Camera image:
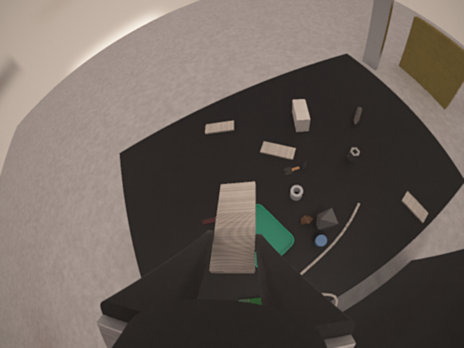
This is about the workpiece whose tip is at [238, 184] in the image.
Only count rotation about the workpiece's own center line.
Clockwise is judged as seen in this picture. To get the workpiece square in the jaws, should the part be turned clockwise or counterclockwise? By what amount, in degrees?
Clockwise, 12.6 degrees

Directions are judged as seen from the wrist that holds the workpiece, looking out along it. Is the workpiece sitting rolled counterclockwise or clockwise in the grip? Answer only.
Counterclockwise
